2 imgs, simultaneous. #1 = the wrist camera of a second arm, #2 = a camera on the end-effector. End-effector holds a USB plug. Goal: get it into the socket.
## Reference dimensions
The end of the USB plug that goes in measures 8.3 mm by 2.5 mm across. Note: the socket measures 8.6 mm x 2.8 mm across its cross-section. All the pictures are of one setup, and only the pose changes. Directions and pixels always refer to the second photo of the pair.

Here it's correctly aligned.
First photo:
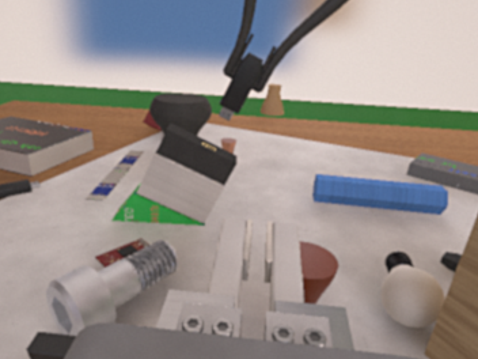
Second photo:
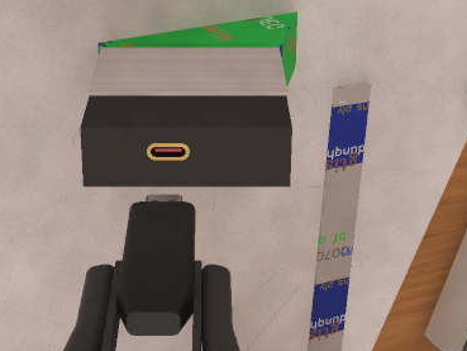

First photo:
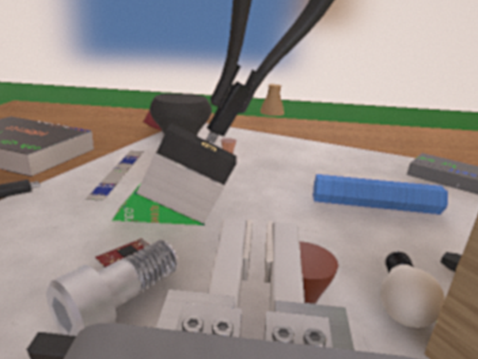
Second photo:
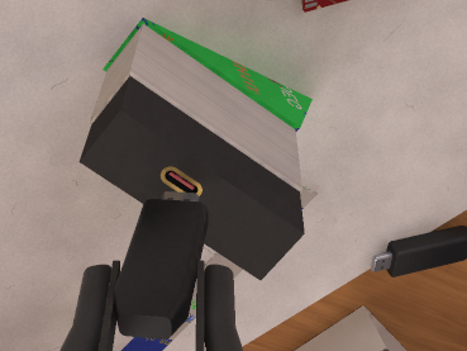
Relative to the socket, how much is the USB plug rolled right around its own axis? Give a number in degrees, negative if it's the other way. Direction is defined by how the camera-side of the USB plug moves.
-36.7

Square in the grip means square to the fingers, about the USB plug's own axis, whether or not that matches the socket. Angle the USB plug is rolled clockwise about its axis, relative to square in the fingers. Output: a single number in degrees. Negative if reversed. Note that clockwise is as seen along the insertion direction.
-0.1
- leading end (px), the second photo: (180, 196)
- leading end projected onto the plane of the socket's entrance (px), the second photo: (181, 188)
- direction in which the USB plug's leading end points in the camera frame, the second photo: [0.12, -0.37, 0.92]
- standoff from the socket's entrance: 3.3 mm

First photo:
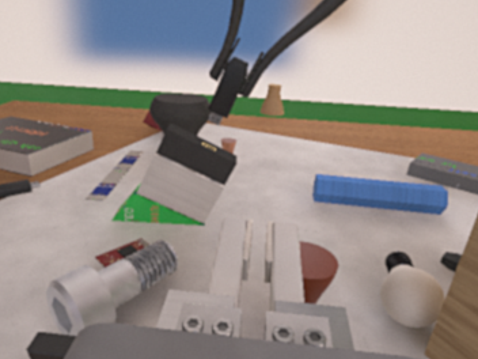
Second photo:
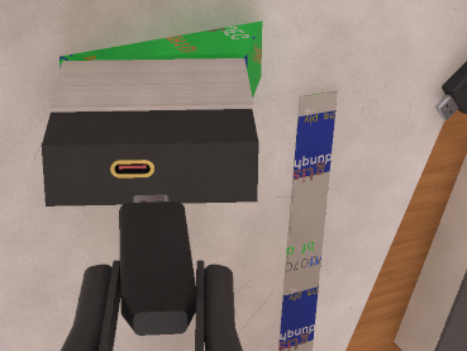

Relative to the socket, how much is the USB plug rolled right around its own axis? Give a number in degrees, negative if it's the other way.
1.6

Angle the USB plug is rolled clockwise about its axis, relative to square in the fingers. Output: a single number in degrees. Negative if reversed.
1.6
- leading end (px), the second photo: (150, 199)
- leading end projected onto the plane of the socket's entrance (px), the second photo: (151, 164)
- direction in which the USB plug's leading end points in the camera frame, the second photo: [-0.10, -0.34, 0.94]
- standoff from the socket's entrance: 16.3 mm
